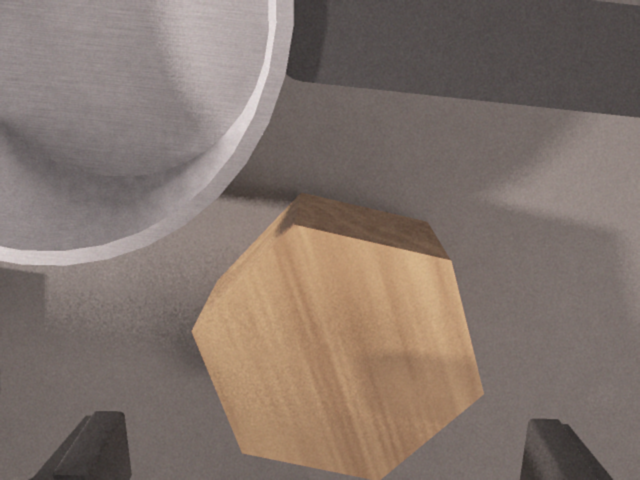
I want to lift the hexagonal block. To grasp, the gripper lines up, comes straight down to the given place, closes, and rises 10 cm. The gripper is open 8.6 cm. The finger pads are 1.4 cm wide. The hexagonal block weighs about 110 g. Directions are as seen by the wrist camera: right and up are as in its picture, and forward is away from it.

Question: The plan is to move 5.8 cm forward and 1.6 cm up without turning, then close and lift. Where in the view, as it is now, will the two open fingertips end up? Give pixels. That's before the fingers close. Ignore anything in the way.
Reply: [189, 330] and [455, 334]

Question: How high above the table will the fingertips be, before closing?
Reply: 1.5 cm

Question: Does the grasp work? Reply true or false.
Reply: false
